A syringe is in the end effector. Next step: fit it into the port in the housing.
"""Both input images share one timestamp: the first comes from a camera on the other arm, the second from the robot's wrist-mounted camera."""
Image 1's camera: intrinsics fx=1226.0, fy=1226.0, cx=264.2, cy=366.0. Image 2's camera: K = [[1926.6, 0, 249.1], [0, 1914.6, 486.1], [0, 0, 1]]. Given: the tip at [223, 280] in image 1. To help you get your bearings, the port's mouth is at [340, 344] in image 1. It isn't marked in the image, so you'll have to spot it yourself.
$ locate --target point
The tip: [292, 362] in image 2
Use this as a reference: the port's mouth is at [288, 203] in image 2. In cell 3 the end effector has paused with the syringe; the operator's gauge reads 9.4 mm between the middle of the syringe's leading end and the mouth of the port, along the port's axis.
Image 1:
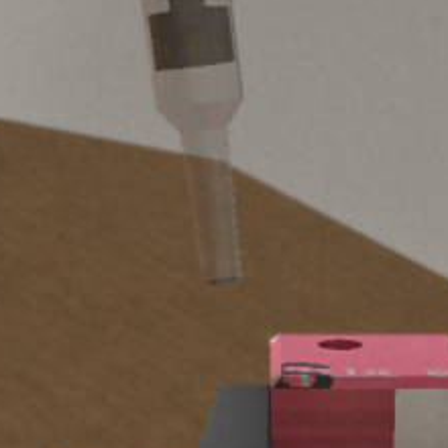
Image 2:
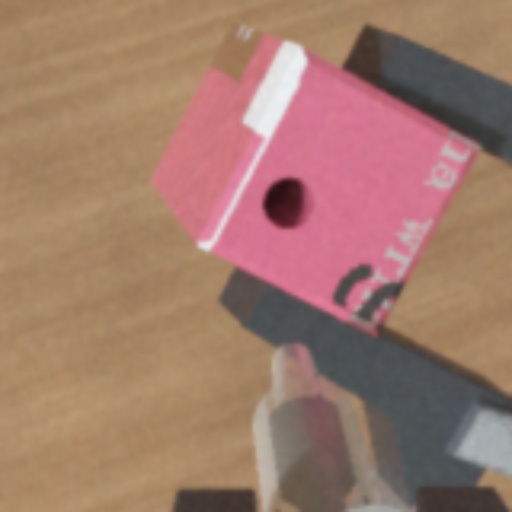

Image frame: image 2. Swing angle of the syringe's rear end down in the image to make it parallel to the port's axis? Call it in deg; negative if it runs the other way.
-5
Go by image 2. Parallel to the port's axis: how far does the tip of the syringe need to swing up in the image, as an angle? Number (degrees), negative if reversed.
-5
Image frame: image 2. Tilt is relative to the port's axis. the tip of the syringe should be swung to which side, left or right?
left
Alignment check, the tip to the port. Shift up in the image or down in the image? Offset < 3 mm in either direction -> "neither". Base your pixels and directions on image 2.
up
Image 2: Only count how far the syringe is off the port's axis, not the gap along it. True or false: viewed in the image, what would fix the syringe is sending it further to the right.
True
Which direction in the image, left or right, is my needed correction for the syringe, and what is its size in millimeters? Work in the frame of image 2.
Right, 1.0 mm
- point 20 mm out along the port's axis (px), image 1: [342, 184]
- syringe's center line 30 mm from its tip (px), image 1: [189, 20]
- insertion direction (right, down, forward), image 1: [0.00, 0.97, 0.25]
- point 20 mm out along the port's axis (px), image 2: [320, 230]
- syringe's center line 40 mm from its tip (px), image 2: [320, 498]
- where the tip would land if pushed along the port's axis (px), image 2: [279, 344]
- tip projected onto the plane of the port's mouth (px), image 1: [223, 357]
